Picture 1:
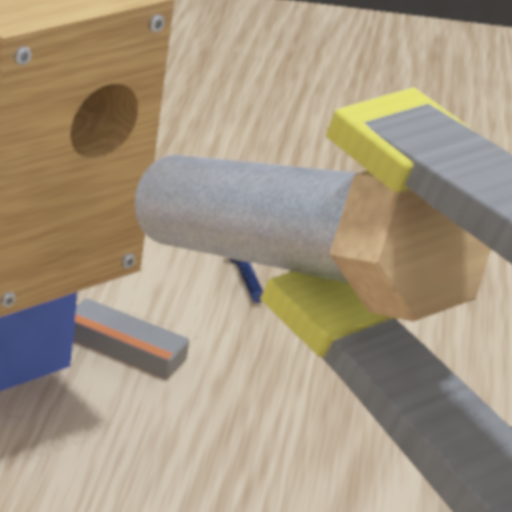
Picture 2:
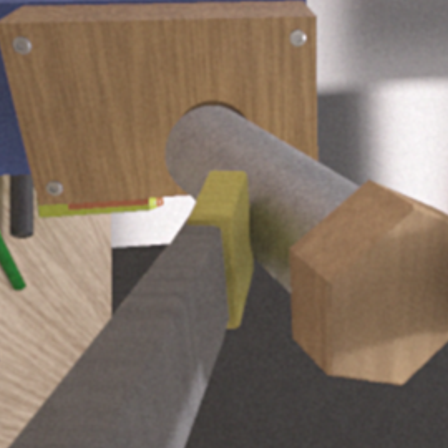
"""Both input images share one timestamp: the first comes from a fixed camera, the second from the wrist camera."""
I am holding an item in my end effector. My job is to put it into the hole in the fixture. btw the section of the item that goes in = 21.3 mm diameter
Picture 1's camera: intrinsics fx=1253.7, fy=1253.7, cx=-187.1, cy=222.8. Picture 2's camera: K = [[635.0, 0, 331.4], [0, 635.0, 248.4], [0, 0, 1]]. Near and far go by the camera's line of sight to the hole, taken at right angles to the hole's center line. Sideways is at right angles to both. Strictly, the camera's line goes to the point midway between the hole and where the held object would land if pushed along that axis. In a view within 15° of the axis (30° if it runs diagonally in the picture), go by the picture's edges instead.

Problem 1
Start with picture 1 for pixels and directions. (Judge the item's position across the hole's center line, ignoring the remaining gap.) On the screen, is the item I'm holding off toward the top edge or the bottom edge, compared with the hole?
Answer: bottom

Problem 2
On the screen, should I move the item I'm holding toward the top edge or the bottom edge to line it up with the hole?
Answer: top

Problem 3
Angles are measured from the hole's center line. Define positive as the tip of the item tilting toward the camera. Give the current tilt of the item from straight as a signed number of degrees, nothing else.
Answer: -15

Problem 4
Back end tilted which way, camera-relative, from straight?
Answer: Toward the camera.

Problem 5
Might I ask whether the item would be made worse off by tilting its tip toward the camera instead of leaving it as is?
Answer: No

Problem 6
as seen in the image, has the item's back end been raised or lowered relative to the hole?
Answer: it's been raised.

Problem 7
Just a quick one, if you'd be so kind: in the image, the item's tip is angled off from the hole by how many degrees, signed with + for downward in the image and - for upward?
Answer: +16°

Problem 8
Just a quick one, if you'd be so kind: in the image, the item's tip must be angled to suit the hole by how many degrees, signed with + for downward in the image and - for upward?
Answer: -16°

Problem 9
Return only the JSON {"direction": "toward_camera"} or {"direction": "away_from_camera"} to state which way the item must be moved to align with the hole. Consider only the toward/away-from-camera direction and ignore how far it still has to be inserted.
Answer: {"direction": "away_from_camera"}

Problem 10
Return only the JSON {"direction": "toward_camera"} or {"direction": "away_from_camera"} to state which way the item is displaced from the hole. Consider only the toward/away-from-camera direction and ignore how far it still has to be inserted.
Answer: {"direction": "toward_camera"}
